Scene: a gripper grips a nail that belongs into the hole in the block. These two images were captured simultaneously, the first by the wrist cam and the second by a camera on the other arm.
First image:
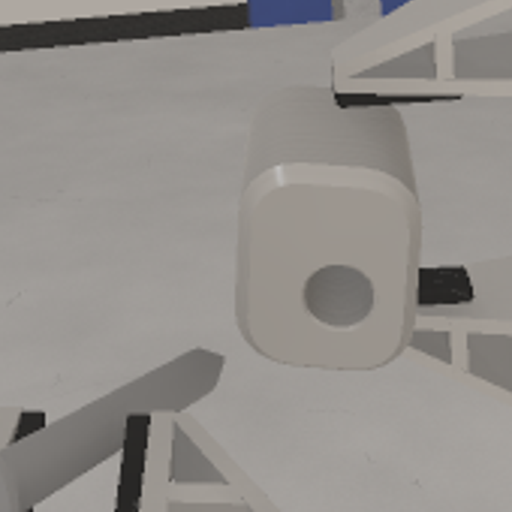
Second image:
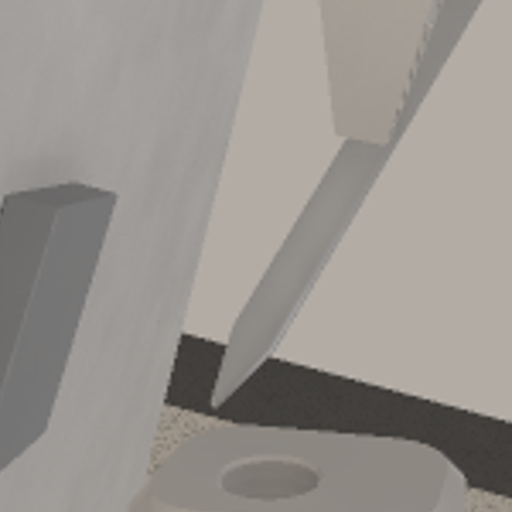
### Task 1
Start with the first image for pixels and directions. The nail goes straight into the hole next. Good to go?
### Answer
Not yet. Swing the nail's back end 17 deg right and 27 deg to the far side, pivoting on its leading end. Shift the nail 11.8 mm right and 8.0 mm to the near side. Then push it straight in.
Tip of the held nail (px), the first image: [222, 358]
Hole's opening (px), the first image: [339, 298]
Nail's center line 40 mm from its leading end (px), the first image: [20, 475]
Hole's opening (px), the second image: [270, 476]
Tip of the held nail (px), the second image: [213, 406]
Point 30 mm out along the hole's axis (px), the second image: [288, 64]
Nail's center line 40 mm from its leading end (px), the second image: [452, 6]
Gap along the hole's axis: 0.3 mm
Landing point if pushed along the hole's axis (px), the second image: [212, 410]
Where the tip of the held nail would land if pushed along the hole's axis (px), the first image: [222, 356]
